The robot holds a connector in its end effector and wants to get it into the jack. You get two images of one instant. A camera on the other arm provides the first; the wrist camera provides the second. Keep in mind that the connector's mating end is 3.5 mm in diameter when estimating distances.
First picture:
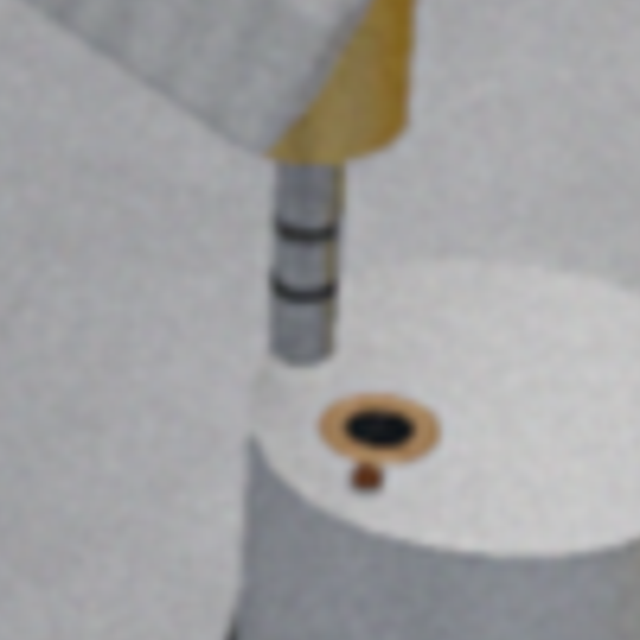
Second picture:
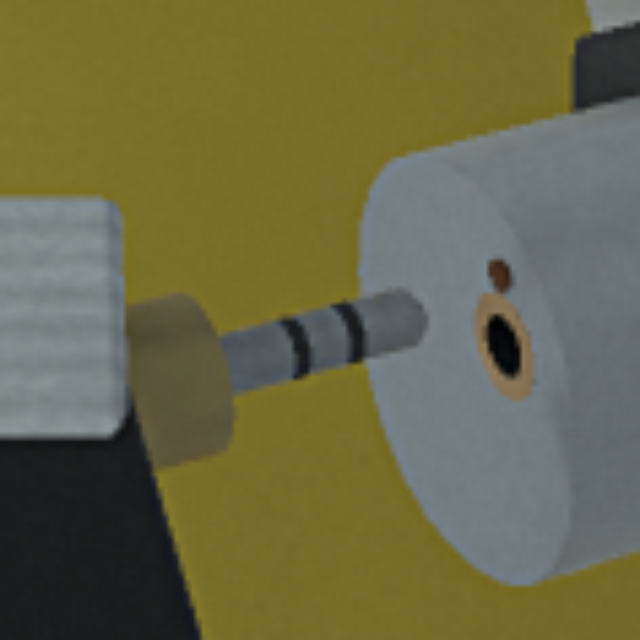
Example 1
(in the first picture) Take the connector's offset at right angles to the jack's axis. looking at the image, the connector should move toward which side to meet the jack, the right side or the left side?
the right side

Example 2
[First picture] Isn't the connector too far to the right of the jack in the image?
No

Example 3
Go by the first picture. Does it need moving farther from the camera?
Yes.
